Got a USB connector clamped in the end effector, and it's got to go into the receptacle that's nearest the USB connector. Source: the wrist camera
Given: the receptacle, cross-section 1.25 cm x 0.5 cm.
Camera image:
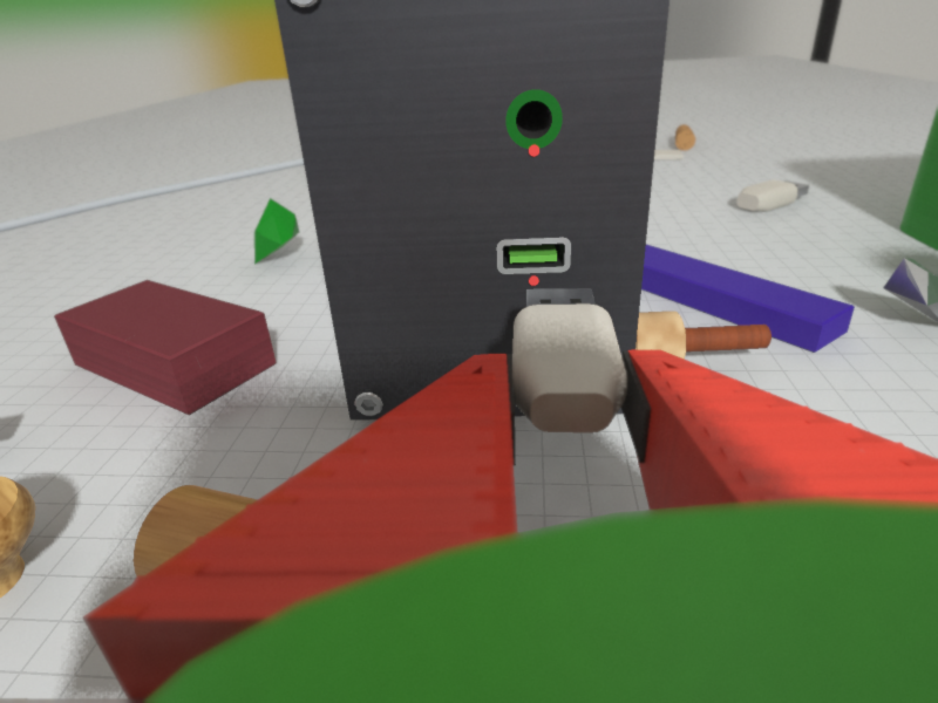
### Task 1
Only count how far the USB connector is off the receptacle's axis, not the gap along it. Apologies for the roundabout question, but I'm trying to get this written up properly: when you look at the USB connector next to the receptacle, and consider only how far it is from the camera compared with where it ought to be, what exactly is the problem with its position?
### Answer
It's too far from the camera
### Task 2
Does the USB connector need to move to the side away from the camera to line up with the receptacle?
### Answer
No
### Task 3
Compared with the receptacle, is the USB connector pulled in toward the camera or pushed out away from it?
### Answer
Pushed out
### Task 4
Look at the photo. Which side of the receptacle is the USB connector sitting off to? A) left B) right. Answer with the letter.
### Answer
B
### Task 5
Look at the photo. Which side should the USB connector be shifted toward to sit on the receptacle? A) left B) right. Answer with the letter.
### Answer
A
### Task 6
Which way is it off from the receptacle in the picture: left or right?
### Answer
Right
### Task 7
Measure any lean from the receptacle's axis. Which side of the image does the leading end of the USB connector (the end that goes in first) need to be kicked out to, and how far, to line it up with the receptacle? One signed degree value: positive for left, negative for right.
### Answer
3°
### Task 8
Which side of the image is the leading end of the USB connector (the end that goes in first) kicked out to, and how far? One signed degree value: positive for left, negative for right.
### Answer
-3°
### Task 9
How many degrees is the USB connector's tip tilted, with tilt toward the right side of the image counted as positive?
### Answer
3°
